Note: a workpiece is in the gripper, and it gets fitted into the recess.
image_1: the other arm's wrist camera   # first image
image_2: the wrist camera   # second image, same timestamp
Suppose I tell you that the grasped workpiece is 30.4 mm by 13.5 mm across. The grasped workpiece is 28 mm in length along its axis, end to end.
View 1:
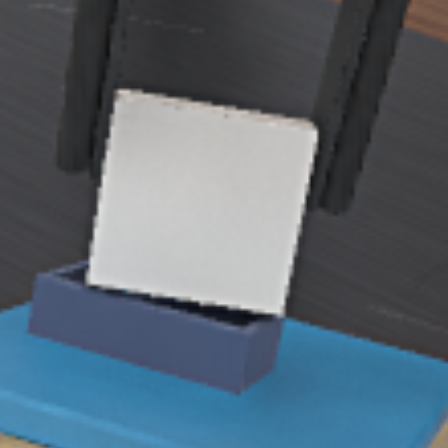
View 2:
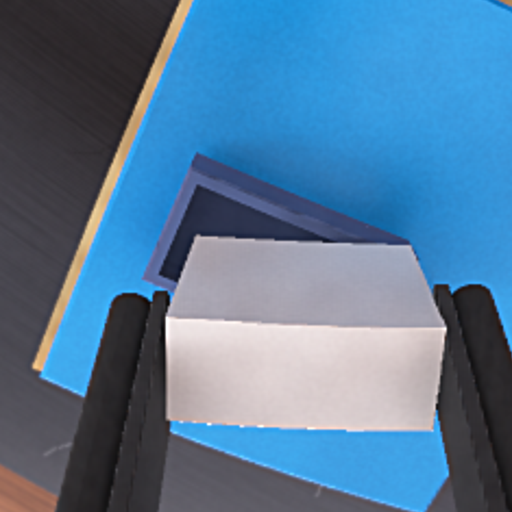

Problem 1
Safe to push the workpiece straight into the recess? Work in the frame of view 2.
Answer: Not yet. Roll the workpiece 21° clockwise, as seen from its rear end. Shift the workpiece 3 mm left and 1 mm closer to the camera. Then push it straight in.

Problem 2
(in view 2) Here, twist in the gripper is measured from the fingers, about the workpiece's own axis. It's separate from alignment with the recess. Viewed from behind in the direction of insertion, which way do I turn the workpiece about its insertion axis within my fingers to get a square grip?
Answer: Anticlockwise

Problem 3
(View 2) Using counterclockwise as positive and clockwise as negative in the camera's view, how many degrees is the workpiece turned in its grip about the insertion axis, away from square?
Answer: -4°
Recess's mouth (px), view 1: (163, 294)
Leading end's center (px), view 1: (184, 290)
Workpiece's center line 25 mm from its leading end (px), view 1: (211, 131)
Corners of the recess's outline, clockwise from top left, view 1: (52, 275), (91, 264), (271, 312), (243, 328)
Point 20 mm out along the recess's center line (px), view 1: (187, 169)
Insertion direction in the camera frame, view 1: [-0.19, 0.94, 0.30]
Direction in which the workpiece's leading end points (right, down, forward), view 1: [-0.17, 0.94, 0.30]
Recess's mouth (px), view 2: (279, 272)
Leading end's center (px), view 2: (301, 285)
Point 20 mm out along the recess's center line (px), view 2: (281, 330)
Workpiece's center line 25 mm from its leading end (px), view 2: (303, 365)
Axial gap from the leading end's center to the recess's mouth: 2 mm
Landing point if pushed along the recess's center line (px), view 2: (300, 281)
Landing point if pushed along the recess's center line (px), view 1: (182, 299)

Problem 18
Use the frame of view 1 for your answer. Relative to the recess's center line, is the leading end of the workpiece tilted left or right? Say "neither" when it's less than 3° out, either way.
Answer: neither
